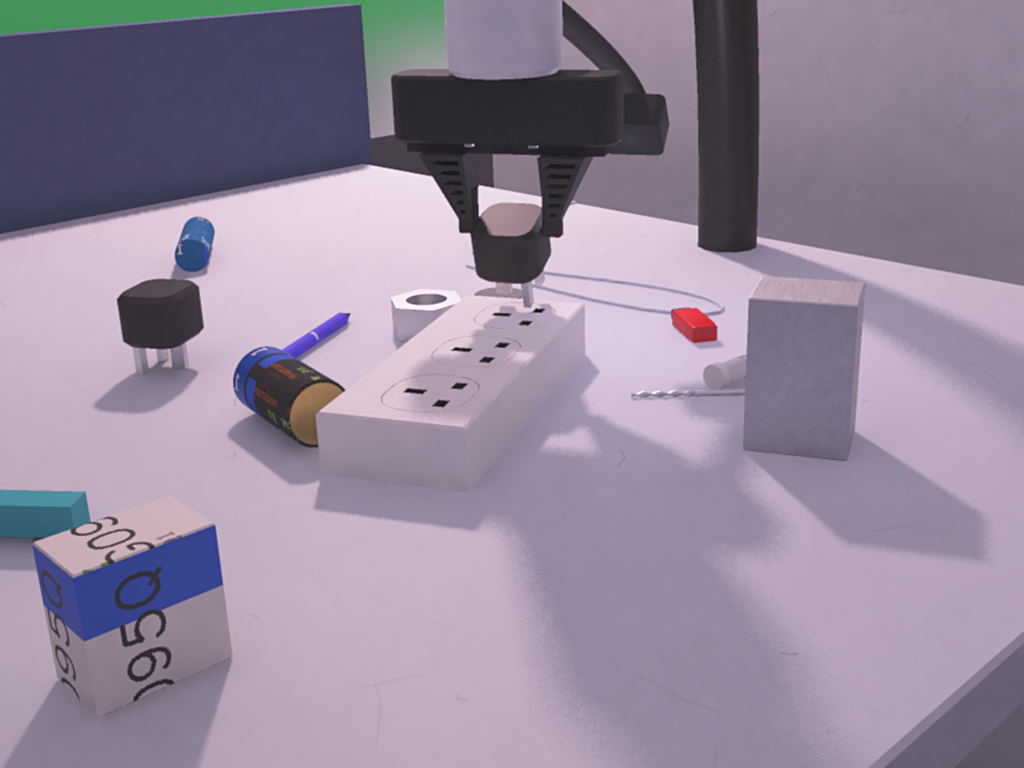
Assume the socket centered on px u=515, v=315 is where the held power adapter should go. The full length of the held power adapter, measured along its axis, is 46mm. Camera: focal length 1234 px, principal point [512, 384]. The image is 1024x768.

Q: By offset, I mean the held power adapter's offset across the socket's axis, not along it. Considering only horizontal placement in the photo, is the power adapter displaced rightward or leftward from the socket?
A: It's displaced rightward.

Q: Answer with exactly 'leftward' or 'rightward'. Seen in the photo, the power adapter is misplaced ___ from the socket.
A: rightward

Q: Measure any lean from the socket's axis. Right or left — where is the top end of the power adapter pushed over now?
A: It is pushed over to the left.

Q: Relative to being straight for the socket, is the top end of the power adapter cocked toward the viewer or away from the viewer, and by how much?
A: Toward the viewer, 15°

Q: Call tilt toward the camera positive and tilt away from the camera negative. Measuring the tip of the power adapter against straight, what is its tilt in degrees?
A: -15°

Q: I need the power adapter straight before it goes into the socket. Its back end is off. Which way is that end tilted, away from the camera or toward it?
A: Toward the camera.

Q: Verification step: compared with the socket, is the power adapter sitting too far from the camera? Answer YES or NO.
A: YES

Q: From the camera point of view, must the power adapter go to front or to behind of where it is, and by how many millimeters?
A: To front, 20 mm

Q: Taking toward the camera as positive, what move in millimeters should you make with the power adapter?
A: 20 mm
